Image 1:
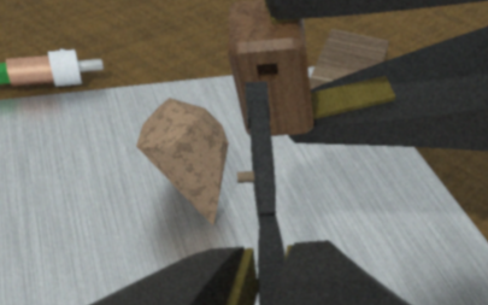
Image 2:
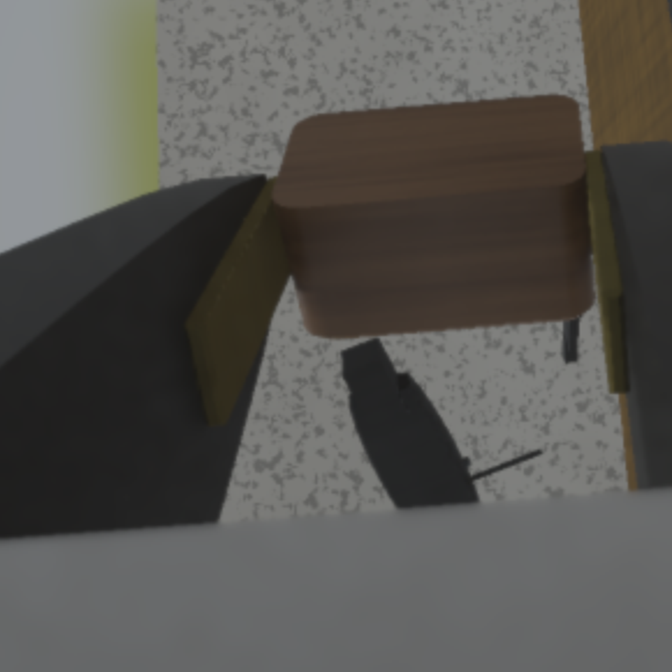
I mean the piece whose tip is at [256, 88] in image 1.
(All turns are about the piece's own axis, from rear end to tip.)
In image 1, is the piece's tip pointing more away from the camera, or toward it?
away
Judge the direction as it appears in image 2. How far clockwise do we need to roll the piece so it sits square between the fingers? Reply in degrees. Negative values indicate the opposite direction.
10
